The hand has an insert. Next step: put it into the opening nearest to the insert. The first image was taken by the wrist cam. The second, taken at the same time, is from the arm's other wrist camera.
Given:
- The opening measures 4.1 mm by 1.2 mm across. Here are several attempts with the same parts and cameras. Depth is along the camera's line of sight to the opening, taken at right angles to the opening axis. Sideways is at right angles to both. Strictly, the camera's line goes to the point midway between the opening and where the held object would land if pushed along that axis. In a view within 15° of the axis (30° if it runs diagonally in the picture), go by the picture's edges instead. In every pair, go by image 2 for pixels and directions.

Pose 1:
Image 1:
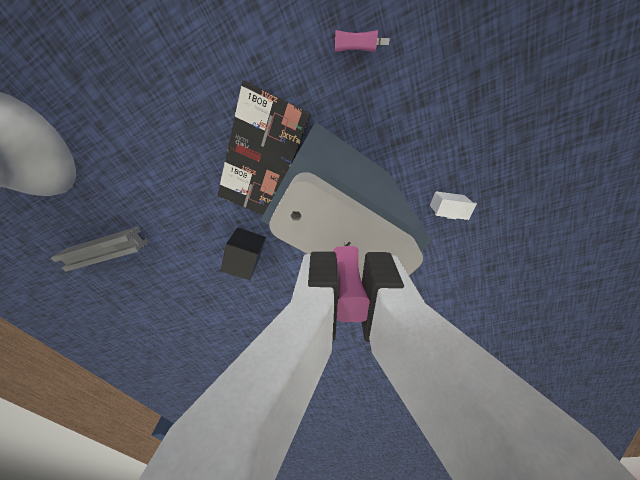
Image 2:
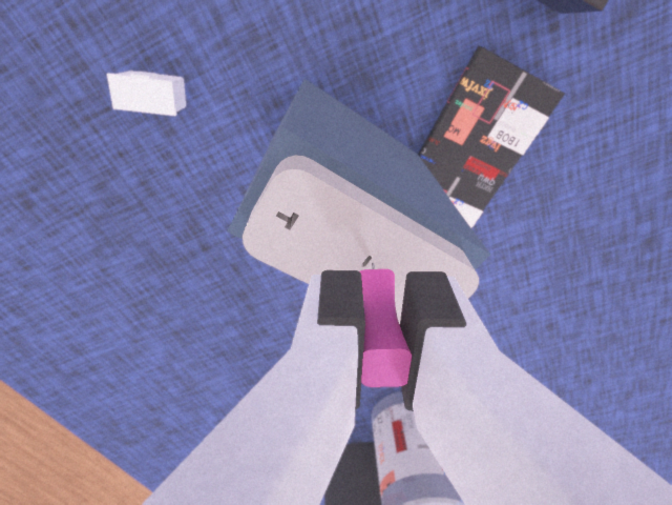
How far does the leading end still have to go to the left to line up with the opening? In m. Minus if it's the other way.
0.0013
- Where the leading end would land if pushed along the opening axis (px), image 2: [372, 264]
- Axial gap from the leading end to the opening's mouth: 0.0017 m

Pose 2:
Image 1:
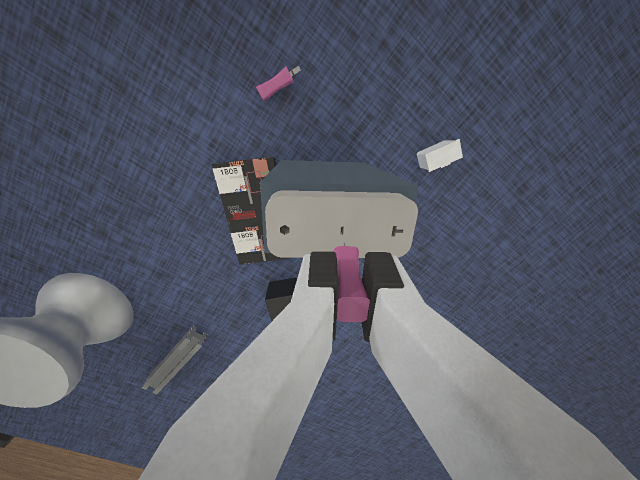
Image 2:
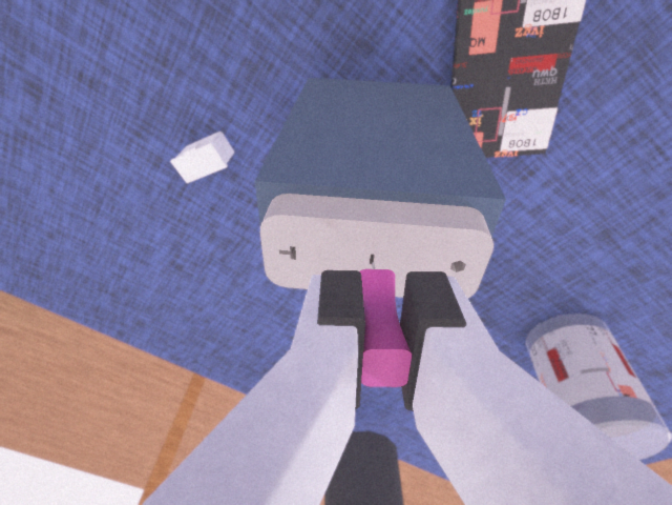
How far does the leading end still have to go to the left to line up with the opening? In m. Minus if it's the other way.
0.0004
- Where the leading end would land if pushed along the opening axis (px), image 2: [373, 249]
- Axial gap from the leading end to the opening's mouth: 0.0077 m

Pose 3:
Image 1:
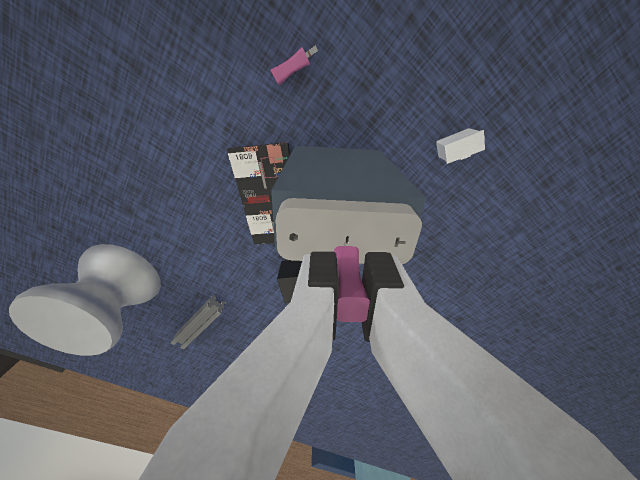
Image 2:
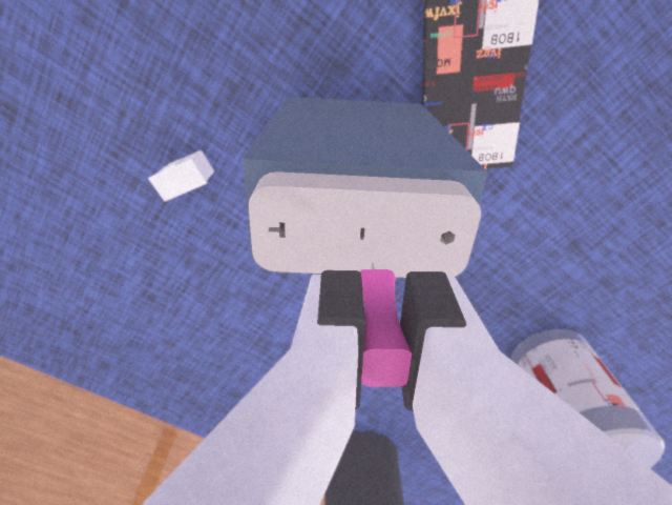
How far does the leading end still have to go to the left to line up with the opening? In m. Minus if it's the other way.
0.0018
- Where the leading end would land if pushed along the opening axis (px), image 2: [369, 246]
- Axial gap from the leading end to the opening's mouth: 0.0115 m

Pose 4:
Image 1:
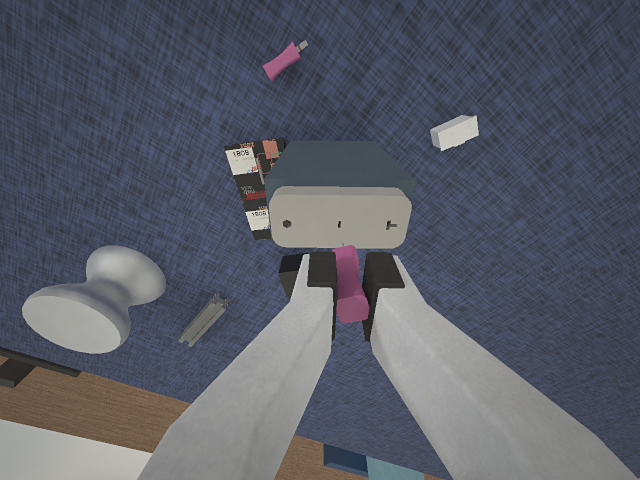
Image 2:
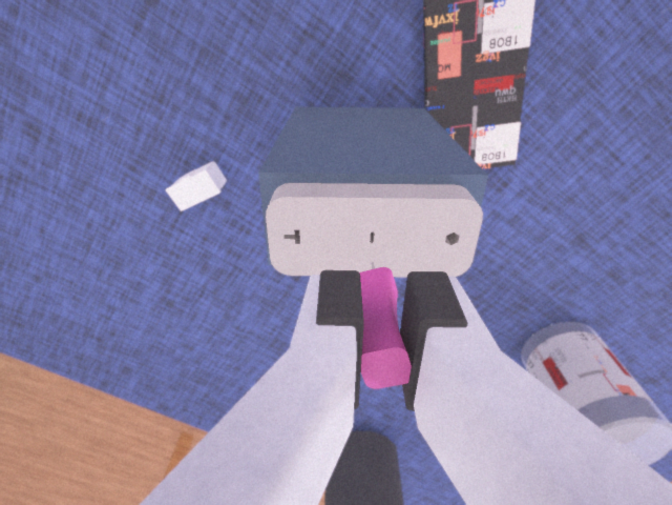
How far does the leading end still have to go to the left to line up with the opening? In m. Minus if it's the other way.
-0.0006
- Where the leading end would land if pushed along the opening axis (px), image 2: [369, 235]
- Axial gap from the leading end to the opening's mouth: 0.0176 m

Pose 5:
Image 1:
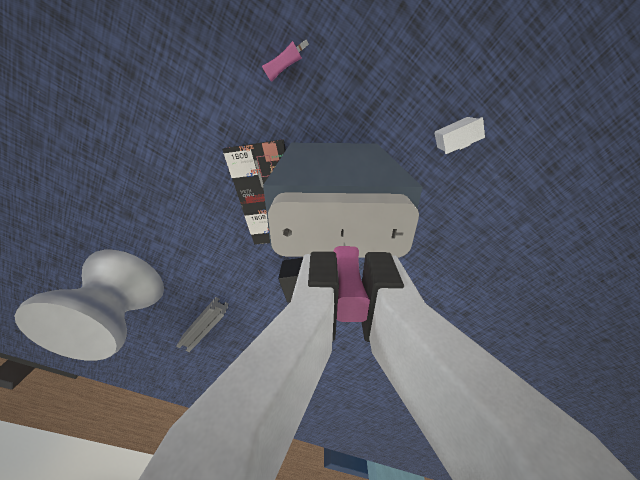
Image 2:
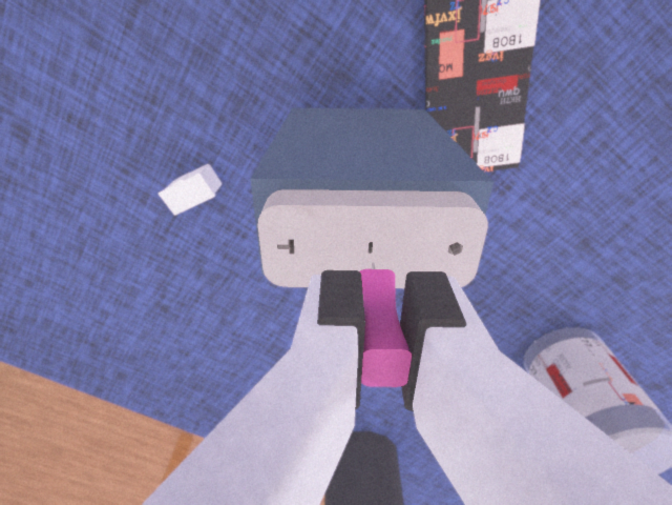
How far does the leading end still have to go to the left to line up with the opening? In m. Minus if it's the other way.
0.0000
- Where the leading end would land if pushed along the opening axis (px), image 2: [370, 247]
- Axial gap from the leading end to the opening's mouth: 0.0104 m

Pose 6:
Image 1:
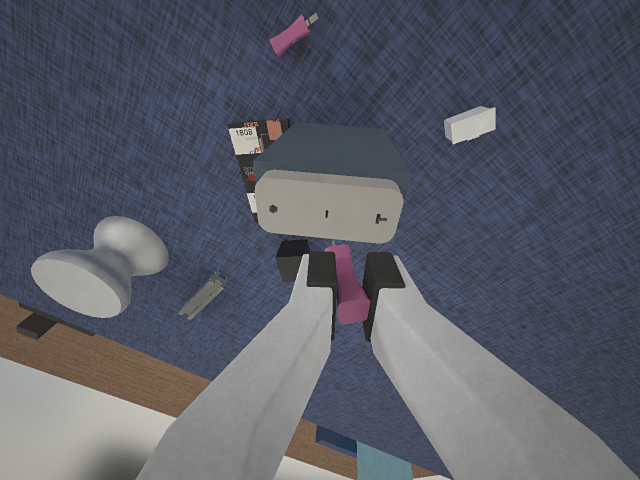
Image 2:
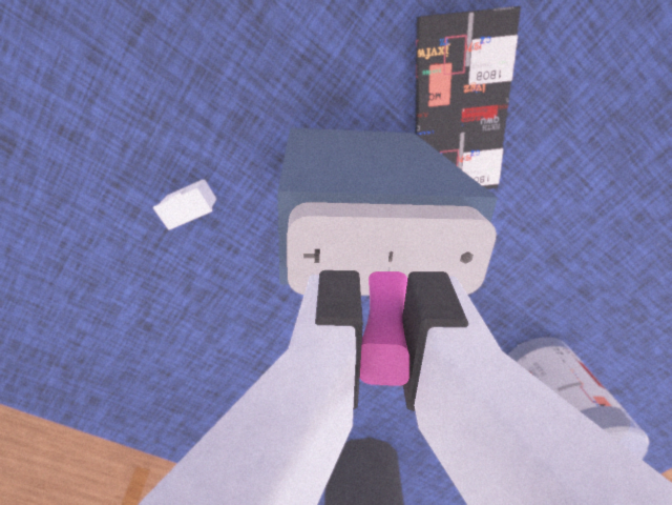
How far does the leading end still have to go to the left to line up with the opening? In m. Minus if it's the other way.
-0.0020
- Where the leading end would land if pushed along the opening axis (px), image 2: [378, 244]
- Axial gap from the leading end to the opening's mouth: 0.0165 m
